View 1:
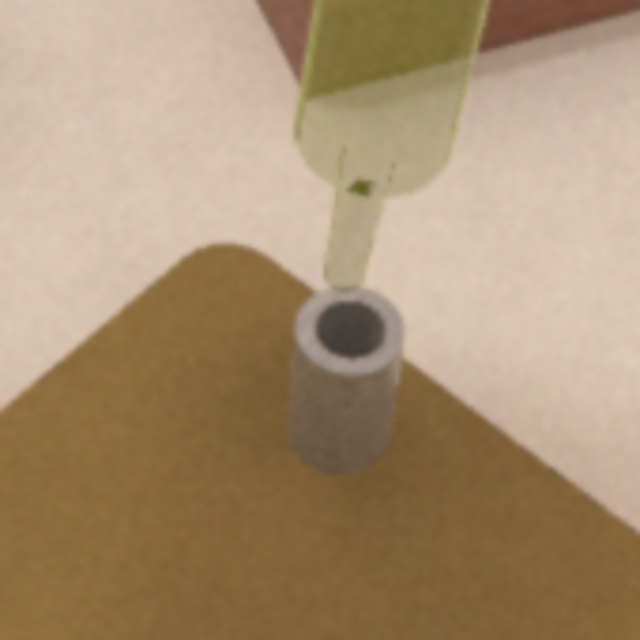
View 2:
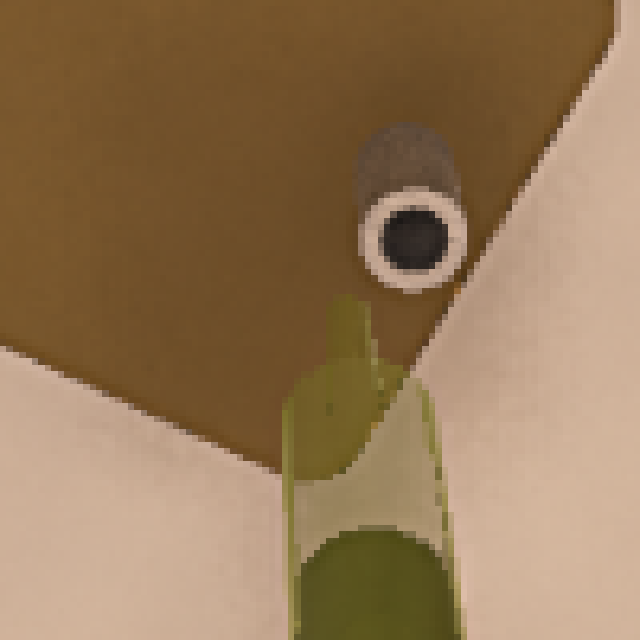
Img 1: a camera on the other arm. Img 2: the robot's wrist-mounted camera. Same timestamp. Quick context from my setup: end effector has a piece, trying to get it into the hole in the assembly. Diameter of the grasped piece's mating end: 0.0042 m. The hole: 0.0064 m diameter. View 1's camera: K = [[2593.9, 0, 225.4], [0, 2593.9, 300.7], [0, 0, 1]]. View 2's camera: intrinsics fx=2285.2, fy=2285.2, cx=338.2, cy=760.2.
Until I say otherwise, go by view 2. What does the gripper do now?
Tilt the piece's rear end 3° toward the viewer, pivoting on its leading end. Shift the piece 6.4 mm to the right and 1.1 mm away from the viewer. Then slide it straight in.
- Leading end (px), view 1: (343, 277)
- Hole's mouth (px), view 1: (350, 329)
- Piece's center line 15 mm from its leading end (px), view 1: (367, 162)
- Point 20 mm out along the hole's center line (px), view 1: (367, 187)
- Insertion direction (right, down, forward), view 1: [-0.03, 0.59, 0.80]
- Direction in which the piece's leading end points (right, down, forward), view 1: [-0.09, 0.59, 0.81]
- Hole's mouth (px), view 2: (414, 240)
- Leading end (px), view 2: (348, 313)
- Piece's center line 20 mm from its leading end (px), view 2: (359, 437)
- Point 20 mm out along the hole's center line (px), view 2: (428, 337)
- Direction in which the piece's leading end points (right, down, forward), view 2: [-0.04, -0.63, 0.77]
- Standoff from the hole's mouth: 15.9 mm
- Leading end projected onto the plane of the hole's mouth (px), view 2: (342, 237)
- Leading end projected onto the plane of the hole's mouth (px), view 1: (331, 387)
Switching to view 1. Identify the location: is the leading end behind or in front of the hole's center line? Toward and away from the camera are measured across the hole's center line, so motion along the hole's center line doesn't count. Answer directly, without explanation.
In front
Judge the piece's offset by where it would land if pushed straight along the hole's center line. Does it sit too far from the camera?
No.
